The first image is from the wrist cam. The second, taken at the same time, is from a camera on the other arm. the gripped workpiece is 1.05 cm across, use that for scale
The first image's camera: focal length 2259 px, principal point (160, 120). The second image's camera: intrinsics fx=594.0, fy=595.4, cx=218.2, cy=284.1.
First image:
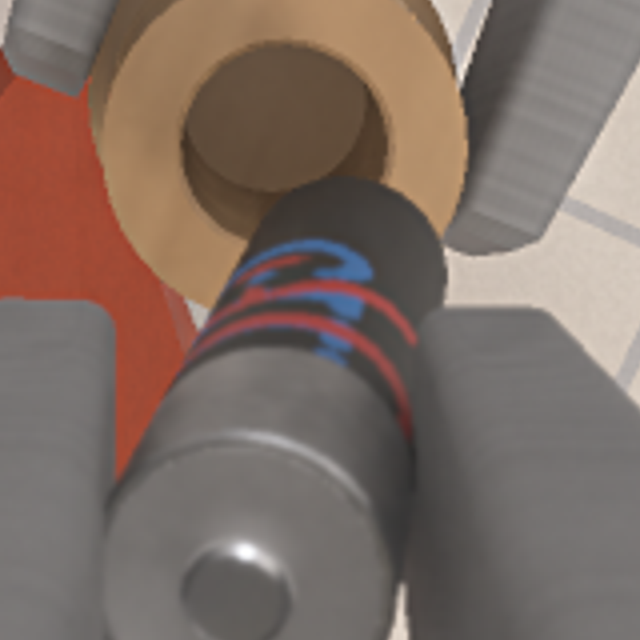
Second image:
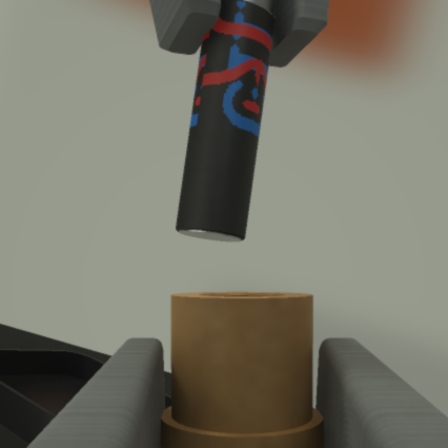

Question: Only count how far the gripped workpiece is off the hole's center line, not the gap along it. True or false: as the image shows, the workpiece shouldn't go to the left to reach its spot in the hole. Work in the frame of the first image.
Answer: False

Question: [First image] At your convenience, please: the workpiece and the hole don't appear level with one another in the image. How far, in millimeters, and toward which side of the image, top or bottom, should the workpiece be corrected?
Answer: Toward the top, 5.0 mm

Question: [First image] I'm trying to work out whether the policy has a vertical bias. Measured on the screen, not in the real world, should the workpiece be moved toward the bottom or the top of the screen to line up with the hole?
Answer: Top

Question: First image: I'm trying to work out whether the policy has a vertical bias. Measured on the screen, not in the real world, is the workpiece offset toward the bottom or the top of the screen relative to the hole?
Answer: Bottom

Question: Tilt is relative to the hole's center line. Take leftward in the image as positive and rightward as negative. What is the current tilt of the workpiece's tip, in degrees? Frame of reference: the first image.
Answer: -8.6°

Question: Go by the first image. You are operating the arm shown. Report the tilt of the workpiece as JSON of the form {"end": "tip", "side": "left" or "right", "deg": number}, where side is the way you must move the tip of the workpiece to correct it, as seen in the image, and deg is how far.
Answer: {"end": "tip", "side": "left", "deg": 8.6}
